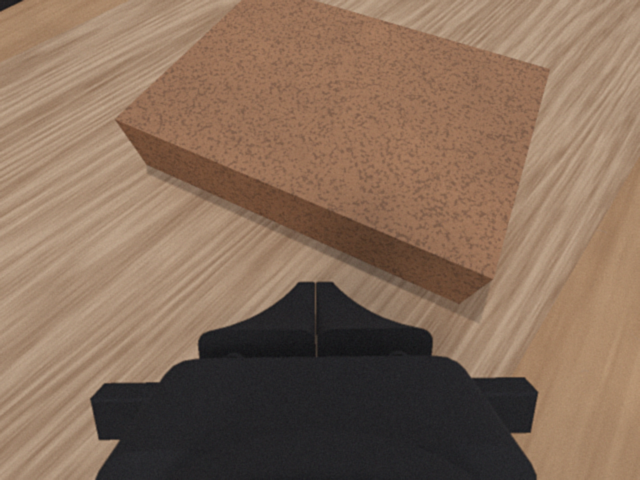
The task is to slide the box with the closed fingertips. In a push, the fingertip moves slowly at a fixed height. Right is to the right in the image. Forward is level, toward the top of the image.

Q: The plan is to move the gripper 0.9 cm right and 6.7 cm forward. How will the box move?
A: It slides along with almost no turn.

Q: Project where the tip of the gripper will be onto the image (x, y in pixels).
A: (334, 165)

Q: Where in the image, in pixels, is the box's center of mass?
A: (342, 118)

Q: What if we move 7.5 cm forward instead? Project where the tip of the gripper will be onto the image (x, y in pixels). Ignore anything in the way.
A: (316, 152)

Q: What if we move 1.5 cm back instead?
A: (315, 342)
